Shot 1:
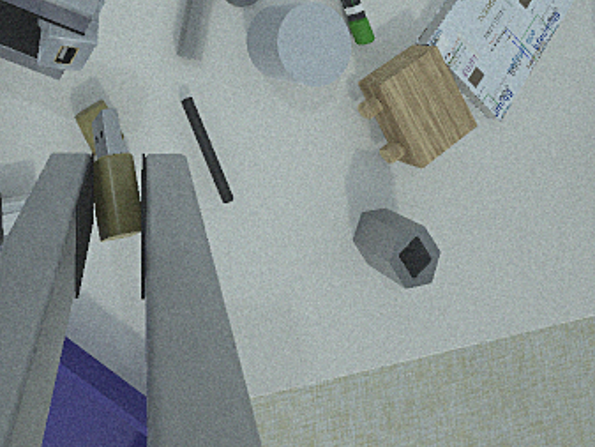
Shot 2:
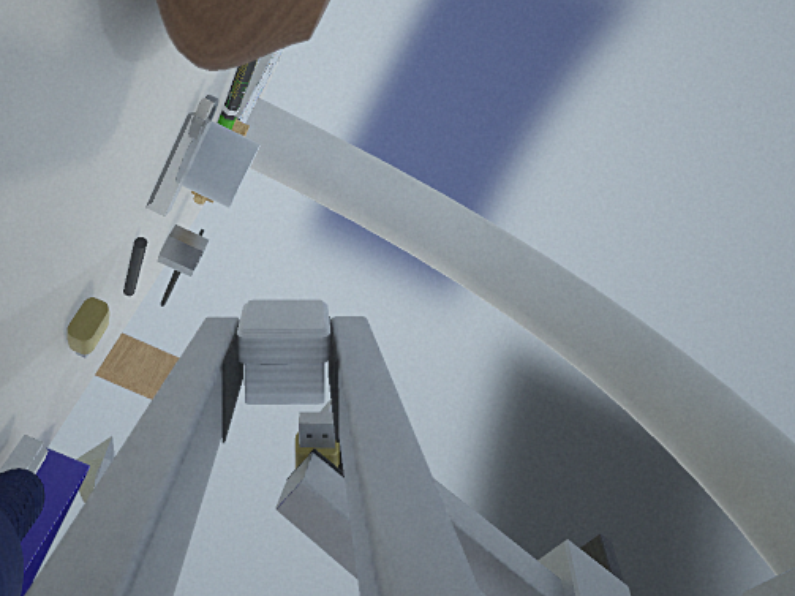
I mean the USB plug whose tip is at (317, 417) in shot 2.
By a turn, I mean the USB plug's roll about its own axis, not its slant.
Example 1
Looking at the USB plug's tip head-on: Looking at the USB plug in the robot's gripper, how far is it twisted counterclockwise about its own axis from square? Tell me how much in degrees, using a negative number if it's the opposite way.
17.4

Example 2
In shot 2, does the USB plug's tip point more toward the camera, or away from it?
toward

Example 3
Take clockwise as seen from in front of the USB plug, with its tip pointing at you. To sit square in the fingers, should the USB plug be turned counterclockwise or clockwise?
clockwise

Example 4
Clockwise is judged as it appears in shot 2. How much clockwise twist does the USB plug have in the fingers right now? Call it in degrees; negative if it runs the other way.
-17.4

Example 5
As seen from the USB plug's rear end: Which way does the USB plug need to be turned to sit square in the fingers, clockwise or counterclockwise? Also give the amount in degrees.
17.4 deg counterclockwise
